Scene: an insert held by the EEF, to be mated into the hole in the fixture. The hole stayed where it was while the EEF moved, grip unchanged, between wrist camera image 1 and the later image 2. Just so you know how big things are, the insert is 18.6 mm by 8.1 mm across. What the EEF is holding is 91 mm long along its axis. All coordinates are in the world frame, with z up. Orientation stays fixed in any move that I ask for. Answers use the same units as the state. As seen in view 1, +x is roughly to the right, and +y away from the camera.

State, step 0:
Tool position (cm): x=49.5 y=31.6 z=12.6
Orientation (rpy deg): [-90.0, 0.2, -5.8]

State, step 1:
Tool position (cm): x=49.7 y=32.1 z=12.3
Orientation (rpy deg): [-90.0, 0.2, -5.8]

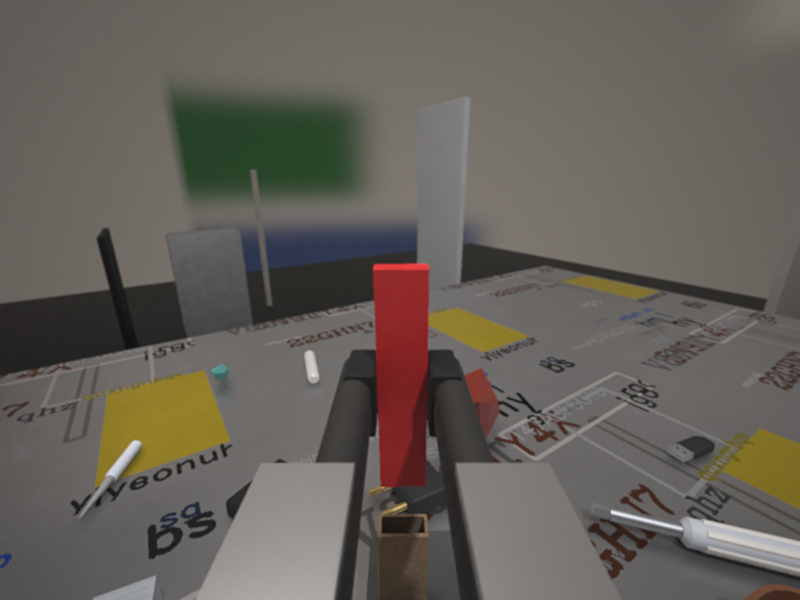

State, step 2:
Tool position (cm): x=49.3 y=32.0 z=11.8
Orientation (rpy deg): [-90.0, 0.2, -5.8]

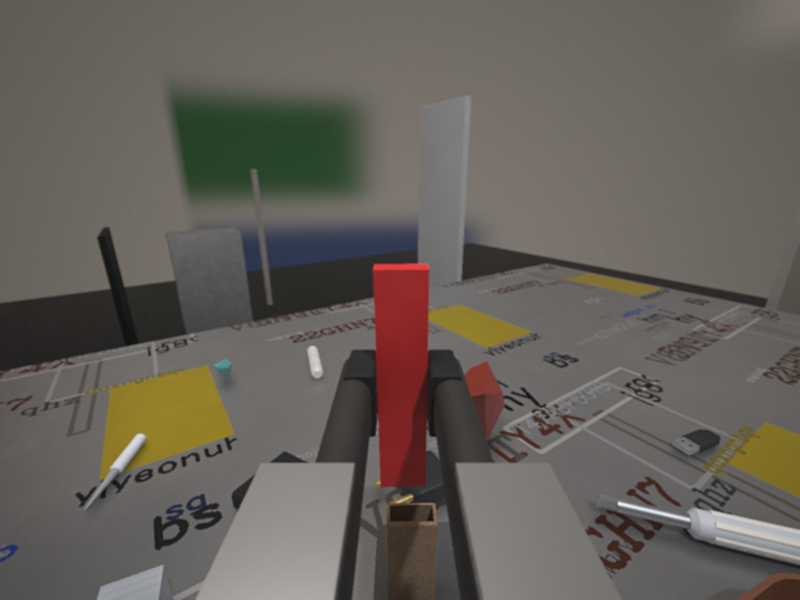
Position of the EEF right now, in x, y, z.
x=49.3 y=32.0 z=11.8
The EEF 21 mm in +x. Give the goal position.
x=51.4 y=32.0 z=11.8
